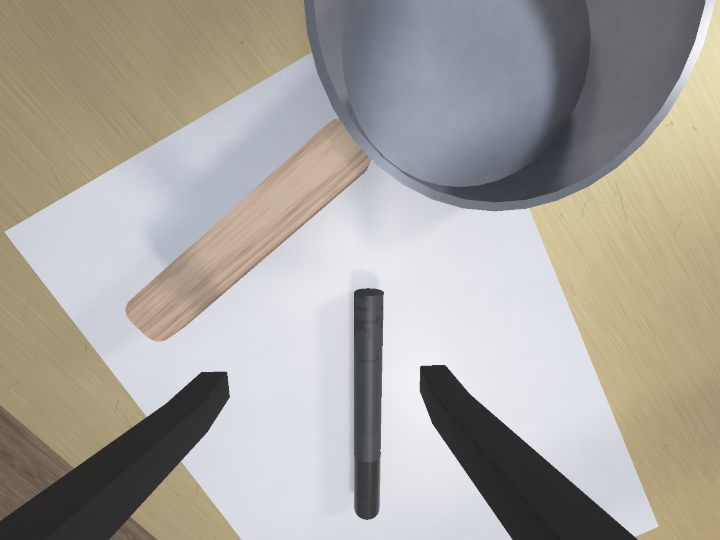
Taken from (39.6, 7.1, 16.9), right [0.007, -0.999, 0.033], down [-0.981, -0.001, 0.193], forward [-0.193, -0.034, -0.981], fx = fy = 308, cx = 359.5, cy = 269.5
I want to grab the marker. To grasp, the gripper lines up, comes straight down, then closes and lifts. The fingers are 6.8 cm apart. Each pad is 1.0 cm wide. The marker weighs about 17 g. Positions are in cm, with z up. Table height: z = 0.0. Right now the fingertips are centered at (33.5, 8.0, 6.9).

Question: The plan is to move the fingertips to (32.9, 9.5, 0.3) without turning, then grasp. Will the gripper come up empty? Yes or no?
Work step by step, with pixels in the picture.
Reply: Open fingertips: (246, 329) and (366, 325)
Their height above the table: 0.3 cm
Way in: a finger hits the marker at (369, 344).
Answer: Yes

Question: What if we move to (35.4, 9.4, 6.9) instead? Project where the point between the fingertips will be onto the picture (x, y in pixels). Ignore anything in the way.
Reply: (282, 332)

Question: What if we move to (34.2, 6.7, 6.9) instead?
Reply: (361, 363)

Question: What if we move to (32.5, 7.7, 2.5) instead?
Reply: (337, 351)

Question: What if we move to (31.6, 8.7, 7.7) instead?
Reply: (302, 445)
